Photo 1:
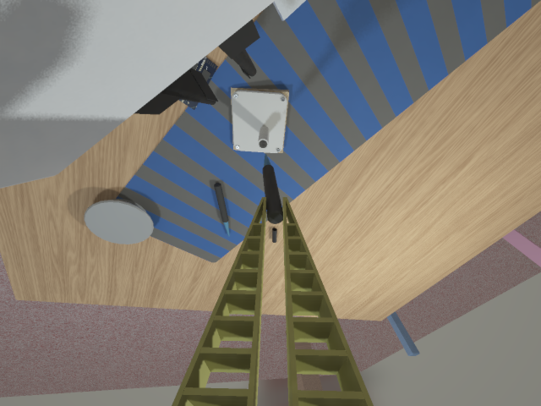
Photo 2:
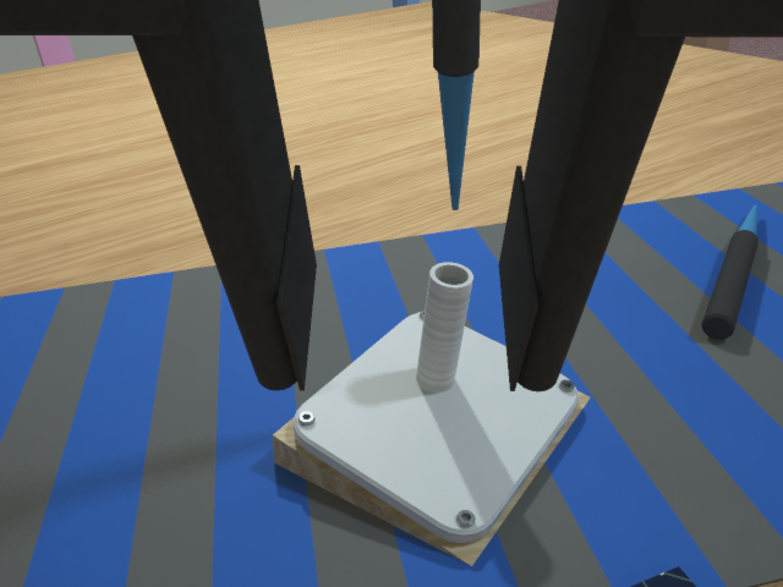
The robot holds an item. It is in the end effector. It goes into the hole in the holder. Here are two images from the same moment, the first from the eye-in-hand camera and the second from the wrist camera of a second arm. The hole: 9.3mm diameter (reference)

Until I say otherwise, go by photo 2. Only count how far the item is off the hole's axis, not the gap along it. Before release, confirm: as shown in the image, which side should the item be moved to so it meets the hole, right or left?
Right

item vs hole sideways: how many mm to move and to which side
2 mm, right

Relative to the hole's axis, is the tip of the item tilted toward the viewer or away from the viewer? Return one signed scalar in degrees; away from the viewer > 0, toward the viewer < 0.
3

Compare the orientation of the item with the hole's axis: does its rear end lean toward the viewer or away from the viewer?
Toward

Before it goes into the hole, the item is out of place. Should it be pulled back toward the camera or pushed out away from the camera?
Pulled back

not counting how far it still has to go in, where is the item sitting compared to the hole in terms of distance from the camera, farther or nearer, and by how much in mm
farther, 5 mm

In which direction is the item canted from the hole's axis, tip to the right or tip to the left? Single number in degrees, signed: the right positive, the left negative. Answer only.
7

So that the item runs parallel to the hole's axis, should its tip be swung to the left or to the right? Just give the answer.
Left
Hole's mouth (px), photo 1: (263, 144)
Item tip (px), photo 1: (265, 154)
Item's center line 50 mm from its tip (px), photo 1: (269, 176)
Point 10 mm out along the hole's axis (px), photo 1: (262, 148)
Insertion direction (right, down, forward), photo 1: [0.02, -0.62, 0.78]
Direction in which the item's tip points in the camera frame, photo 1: [-0.08, -0.55, 0.83]
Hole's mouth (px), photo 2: (451, 274)
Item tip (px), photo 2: (455, 208)
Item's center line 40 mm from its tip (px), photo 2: (456, 57)
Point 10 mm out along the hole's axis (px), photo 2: (456, 243)
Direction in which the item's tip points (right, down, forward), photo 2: [0.04, 0.78, 0.62]
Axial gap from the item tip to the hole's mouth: 18 mm
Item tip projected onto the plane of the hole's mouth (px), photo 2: (446, 264)
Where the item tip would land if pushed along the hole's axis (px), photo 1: (266, 147)
